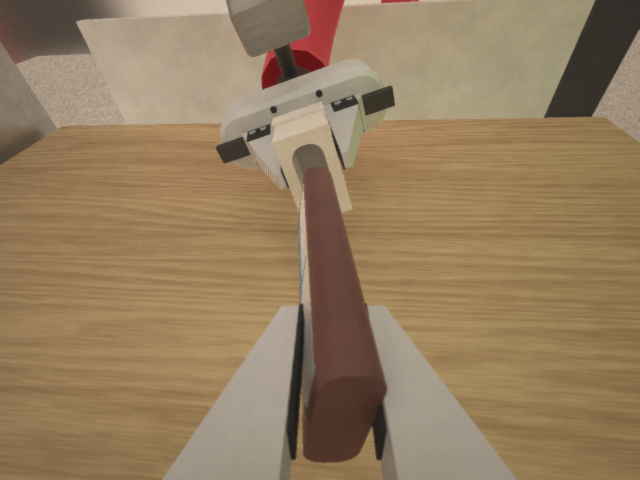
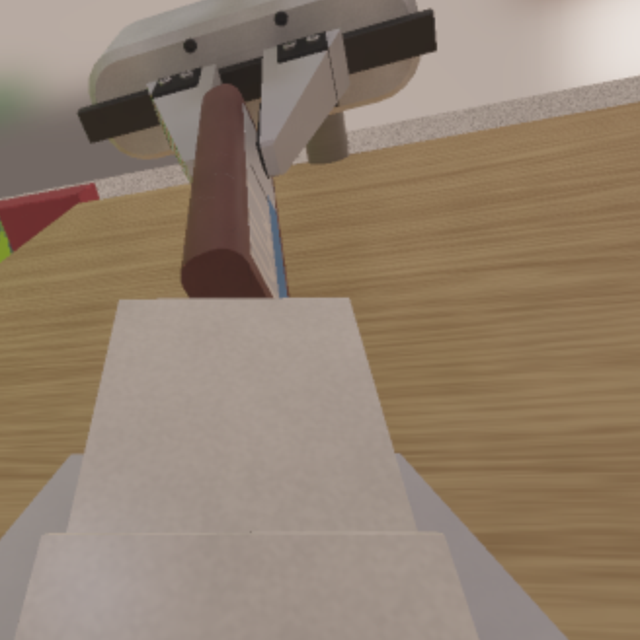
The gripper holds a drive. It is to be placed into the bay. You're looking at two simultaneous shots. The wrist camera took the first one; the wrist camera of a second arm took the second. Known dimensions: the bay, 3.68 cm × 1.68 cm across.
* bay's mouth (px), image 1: [315, 178]
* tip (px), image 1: [314, 201]
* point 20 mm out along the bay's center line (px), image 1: [317, 194]
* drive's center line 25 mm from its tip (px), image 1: [317, 229]
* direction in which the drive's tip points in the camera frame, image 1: [-0.07, -0.55, 0.83]
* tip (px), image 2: [242, 322]
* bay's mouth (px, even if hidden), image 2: [233, 431]
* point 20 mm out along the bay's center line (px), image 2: [231, 345]
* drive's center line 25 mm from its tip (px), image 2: [240, 253]
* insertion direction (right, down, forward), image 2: [0.00, 0.60, -0.80]
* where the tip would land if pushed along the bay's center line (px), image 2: [247, 430]
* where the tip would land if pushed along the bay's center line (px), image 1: [311, 179]

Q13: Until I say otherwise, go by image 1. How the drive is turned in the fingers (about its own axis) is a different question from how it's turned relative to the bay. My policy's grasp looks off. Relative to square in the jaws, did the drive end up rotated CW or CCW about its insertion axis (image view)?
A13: CW

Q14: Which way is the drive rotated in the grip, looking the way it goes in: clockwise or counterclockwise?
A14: clockwise

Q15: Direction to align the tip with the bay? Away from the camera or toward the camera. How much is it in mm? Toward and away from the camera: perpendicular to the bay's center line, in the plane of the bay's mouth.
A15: 0 mm

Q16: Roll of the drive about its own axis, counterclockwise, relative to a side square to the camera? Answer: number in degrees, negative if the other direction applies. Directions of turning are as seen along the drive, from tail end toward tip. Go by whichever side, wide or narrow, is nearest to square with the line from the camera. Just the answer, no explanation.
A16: -13.6

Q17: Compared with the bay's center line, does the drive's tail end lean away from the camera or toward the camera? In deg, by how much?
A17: away, 0.9°

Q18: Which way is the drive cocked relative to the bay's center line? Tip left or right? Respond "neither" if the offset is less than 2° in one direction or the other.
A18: neither

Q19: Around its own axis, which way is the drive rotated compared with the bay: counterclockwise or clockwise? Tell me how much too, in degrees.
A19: clockwise, 25.2°

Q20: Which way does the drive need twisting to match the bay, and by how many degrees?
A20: Counterclockwise, 25.2°
